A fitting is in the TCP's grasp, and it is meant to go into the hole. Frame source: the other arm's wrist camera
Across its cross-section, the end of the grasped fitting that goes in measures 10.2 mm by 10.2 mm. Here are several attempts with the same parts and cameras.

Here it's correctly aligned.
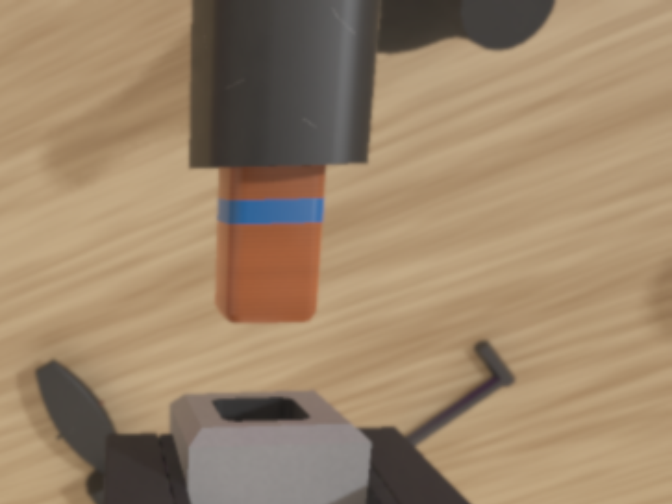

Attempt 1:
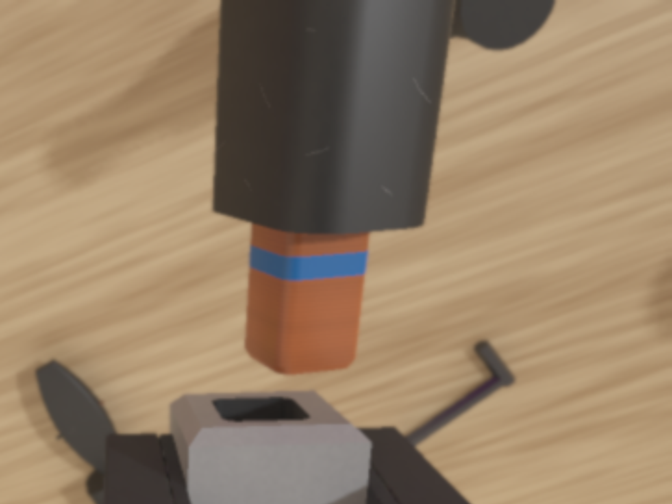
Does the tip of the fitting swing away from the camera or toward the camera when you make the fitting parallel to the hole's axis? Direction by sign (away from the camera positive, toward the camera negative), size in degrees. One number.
-4
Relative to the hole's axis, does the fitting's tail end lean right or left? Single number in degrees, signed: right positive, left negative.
1

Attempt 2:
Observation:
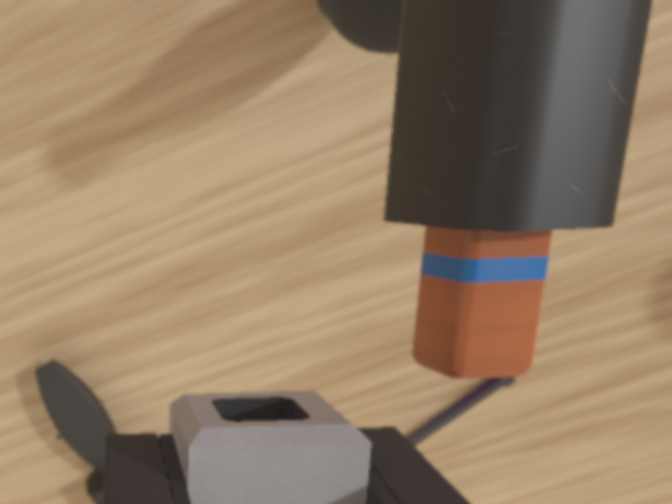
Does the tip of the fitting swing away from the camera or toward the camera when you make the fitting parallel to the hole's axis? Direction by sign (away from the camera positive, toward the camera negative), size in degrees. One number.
0
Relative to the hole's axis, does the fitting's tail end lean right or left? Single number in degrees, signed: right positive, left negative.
0

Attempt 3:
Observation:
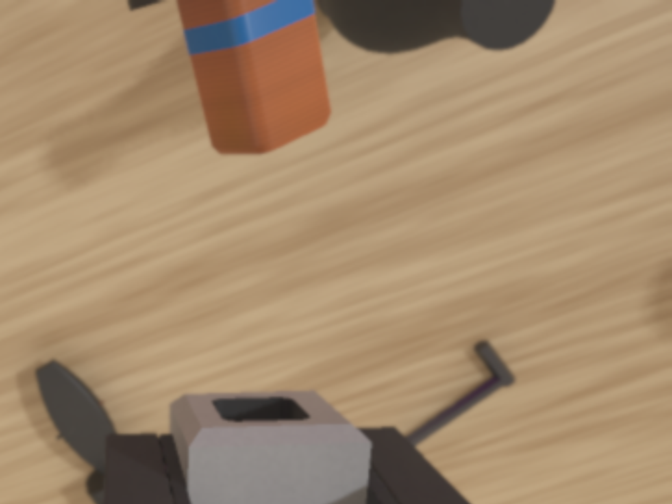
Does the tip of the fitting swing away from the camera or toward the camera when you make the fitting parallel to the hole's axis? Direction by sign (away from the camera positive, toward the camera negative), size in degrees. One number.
-14
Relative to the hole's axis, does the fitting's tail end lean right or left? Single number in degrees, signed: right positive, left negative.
-14
